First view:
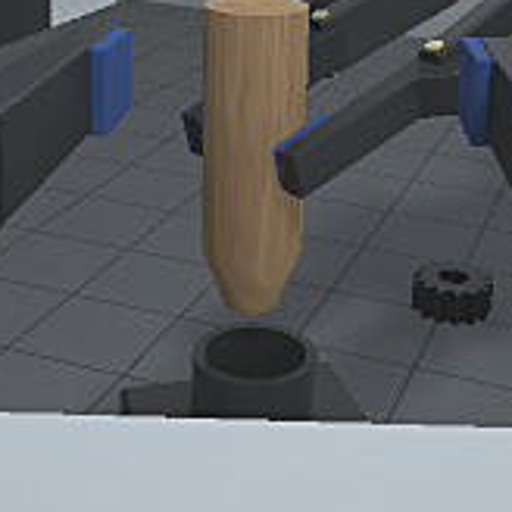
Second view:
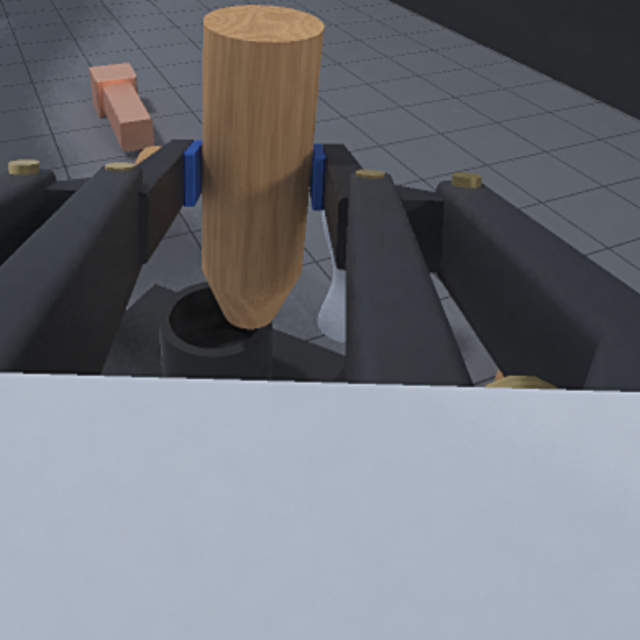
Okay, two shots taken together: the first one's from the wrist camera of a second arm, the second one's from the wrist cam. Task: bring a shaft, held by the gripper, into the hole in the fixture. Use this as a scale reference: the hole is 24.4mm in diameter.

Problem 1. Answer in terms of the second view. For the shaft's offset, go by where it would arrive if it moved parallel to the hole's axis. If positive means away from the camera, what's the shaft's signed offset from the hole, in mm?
-7.2 mm
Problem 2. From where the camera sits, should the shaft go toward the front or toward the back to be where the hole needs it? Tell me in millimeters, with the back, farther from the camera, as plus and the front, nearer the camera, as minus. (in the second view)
+7.2 mm
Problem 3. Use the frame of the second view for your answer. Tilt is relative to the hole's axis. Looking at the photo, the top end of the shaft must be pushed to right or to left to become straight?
left
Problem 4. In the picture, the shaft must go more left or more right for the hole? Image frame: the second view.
More left
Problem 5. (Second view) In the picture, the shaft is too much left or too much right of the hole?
Too much right
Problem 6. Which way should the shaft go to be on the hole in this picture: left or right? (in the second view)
left
